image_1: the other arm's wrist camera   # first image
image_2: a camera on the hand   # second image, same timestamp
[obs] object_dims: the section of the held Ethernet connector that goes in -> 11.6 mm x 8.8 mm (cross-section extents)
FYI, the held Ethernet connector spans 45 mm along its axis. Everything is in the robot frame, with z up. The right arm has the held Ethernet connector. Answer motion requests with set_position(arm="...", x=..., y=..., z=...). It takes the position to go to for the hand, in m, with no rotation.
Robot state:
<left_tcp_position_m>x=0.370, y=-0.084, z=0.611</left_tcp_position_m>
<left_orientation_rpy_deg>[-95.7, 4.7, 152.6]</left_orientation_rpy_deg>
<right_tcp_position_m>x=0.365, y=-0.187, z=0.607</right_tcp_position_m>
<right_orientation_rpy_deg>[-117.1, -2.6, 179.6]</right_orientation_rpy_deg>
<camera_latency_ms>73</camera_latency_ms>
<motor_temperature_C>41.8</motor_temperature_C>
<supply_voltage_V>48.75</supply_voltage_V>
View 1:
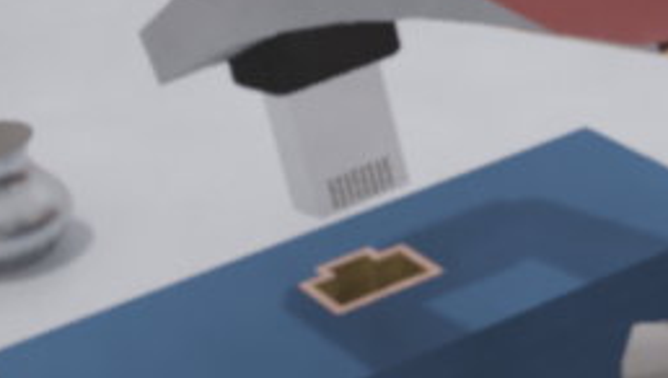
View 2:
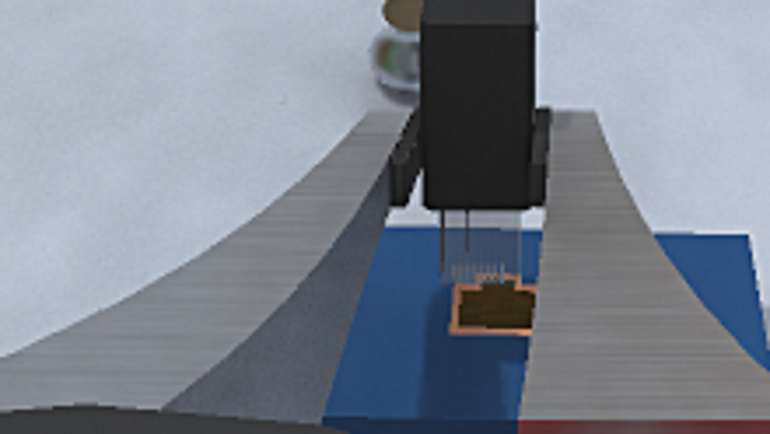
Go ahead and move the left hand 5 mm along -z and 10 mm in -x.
set_position(arm="left", x=0.360, y=-0.084, z=0.606)

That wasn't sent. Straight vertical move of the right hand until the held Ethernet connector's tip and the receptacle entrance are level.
set_position(arm="right", x=0.365, y=-0.187, z=0.595)
